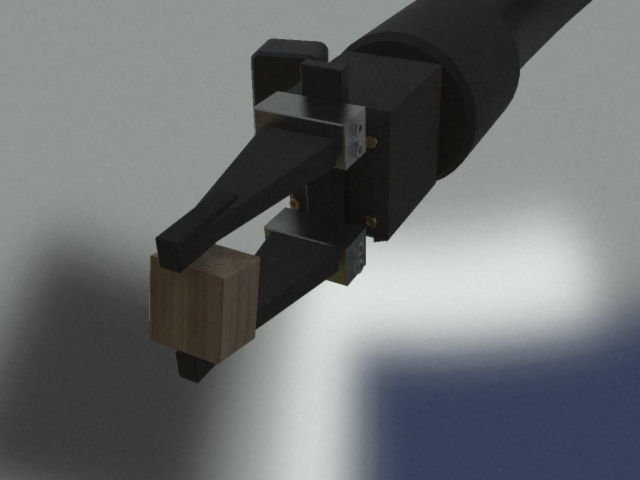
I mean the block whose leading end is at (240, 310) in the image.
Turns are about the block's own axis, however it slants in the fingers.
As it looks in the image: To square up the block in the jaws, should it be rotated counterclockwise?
yes
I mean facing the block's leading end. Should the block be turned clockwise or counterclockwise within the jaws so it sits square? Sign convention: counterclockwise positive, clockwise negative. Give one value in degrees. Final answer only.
+14
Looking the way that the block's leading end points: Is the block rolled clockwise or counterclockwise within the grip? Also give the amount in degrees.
counterclockwise, 14°
